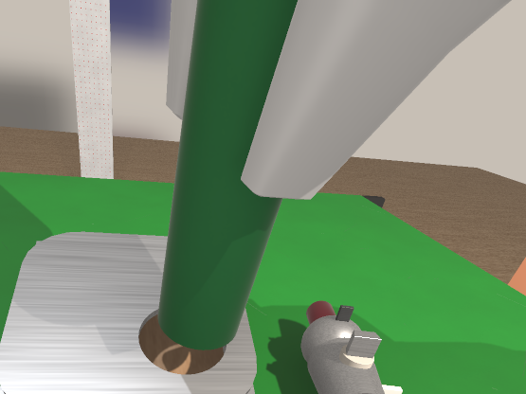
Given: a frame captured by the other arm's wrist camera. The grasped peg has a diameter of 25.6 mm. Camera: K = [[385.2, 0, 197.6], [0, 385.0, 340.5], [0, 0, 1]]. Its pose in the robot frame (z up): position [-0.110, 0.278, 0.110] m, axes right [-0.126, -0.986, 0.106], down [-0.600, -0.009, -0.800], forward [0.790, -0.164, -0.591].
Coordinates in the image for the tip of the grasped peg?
[198, 319]
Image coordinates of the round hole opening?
[183, 337]
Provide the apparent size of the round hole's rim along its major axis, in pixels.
88 px
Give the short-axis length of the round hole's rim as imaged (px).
69 px
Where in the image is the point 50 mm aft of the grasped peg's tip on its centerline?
[235, 159]
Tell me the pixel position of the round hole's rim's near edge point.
[175, 373]
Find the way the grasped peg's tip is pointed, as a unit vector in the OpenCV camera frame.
[-0.17, 0.68, 0.72]
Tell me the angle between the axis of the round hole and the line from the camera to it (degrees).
39 degrees
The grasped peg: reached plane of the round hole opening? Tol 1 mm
no
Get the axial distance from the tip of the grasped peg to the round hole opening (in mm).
6.1 mm
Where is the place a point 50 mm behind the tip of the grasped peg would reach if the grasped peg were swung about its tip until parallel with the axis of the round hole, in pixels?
[230, 168]
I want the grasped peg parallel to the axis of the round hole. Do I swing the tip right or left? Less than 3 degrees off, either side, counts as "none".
none
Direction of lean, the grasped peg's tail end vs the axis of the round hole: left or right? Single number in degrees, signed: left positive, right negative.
-1
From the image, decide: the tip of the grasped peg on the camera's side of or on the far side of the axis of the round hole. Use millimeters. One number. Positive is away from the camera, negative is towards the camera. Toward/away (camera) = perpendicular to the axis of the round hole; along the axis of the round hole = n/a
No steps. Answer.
3.2
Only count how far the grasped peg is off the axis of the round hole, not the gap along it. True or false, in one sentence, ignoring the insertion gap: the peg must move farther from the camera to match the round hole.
False, it must not move farther from the camera.
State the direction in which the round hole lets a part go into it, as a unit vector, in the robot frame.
[0.27, 0.00, -0.96]
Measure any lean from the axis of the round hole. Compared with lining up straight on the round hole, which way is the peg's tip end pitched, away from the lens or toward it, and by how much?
Toward the lens, 6°
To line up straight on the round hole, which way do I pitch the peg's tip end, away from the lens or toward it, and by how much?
Away from the lens, 6°
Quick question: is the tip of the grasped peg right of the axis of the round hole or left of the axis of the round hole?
right
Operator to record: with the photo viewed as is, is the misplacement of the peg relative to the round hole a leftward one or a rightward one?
Rightward
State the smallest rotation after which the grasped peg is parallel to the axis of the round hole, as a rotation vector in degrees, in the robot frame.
[-2, -5, -1]
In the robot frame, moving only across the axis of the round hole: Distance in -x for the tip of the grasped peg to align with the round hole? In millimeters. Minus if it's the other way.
2.2
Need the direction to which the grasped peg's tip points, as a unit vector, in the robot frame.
[0.18, 0.04, -0.98]
